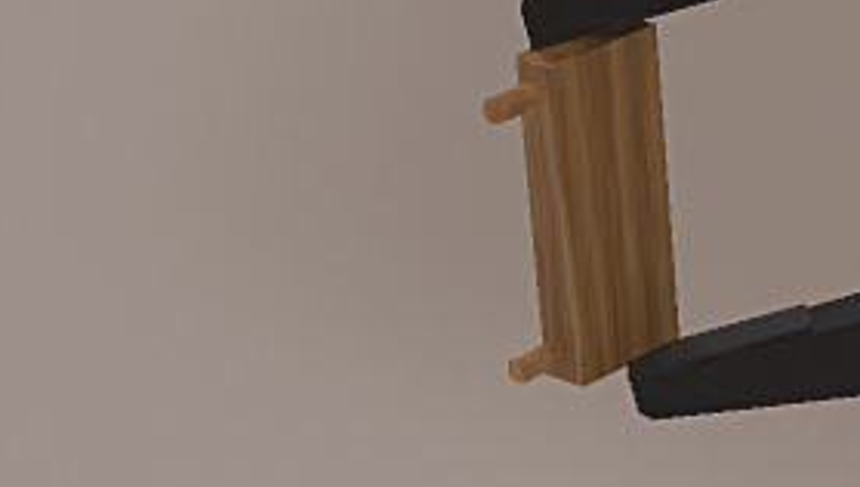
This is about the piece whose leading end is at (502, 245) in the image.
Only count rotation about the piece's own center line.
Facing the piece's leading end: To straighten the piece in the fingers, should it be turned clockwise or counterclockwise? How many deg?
Counterclockwise, 16°
